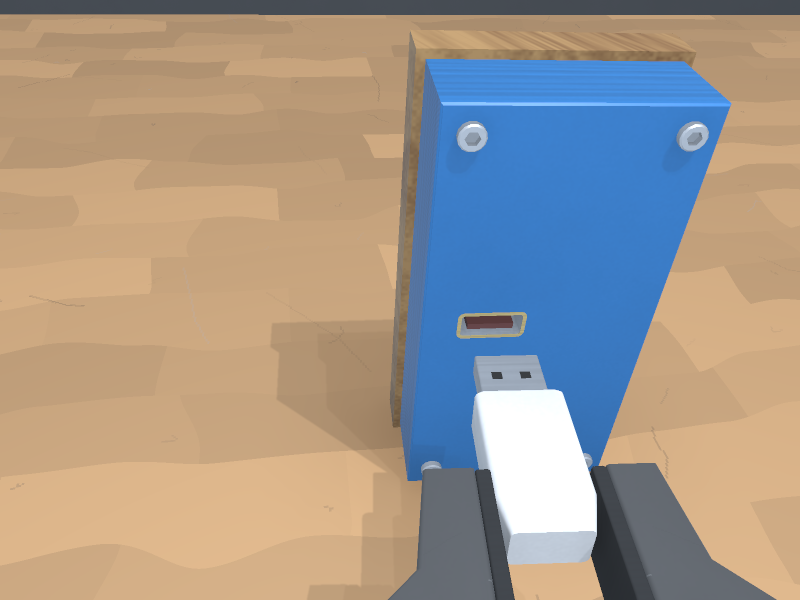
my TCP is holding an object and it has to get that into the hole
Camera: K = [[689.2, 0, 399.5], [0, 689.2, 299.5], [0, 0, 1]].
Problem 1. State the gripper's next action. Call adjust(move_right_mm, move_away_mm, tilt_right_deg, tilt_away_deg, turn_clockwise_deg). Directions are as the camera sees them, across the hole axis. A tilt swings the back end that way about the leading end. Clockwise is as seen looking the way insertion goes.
adjust(-0.3, -0.1, 2, 4, 2)

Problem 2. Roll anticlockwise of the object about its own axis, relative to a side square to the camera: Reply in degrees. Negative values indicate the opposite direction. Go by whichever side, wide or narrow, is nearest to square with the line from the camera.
-16
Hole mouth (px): (491,325)
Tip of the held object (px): (504,363)
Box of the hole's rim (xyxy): [459, 314, 523, 335]
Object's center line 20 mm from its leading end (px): (524,442)
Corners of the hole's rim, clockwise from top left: (462,316), (523,314), (519,333), (459,335)
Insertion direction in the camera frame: [-0.10, -0.63, 0.77]
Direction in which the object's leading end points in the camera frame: [-0.05, -0.59, 0.80]
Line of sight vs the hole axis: 43°
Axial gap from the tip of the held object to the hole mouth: 11.2 mm
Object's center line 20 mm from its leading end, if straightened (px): (530,446)
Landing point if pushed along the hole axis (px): (493,325)
